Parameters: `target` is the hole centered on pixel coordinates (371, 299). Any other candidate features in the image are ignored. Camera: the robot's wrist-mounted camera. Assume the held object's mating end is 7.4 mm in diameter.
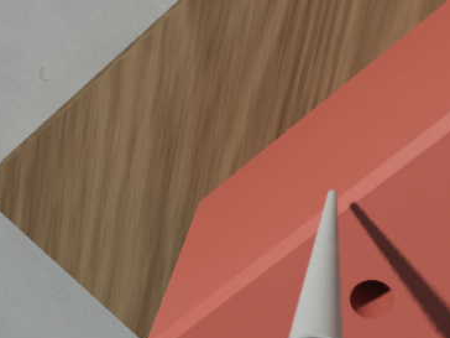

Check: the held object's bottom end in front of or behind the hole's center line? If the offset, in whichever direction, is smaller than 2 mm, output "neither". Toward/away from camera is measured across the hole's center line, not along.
in front

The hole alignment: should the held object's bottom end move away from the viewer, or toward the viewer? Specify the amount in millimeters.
22.1 mm away

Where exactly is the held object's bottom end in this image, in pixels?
[332, 194]

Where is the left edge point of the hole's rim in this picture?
[349, 297]

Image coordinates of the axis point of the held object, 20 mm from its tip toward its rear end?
[326, 249]

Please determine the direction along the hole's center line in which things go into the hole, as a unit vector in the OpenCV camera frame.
[0.01, -0.52, 0.85]

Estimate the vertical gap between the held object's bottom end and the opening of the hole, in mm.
5.2

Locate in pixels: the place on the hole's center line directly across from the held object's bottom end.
[371, 314]

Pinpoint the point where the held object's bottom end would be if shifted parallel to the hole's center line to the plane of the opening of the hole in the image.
[334, 181]
